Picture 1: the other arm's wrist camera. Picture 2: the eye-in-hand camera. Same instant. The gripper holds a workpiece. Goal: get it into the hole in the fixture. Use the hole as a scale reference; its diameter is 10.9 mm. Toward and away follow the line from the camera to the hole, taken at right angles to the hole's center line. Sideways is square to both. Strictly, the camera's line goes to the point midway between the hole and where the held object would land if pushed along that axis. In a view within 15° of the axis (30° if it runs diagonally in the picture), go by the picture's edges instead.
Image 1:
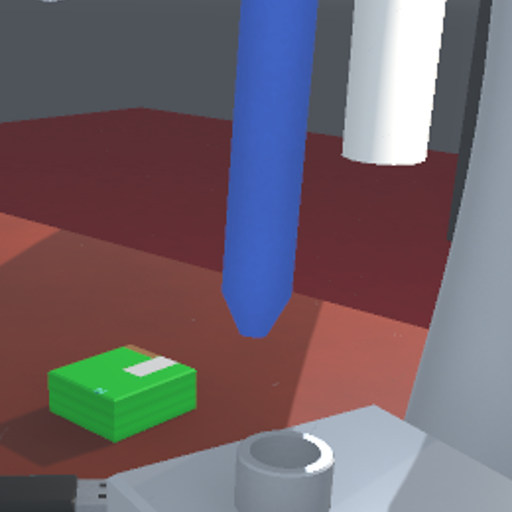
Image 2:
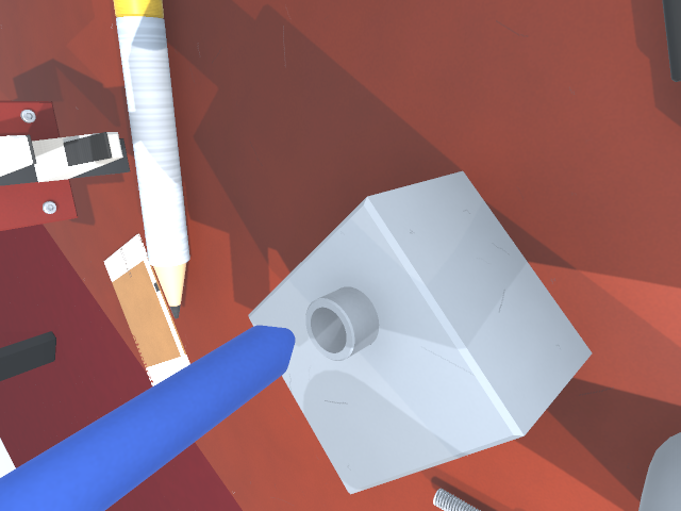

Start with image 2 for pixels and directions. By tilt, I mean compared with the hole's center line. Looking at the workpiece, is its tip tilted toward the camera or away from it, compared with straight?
away
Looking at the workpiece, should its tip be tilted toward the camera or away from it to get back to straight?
toward
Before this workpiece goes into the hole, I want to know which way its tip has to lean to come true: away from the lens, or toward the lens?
Toward the lens
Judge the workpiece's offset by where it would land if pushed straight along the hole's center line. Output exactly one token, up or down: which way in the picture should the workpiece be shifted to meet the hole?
down
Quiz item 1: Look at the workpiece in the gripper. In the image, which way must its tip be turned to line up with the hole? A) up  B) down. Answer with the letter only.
B
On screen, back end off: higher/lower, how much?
Lower, 6°
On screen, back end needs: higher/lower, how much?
Higher, 6°
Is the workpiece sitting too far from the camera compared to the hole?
No
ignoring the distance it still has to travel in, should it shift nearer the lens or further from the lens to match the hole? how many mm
further from the lens, 7 mm
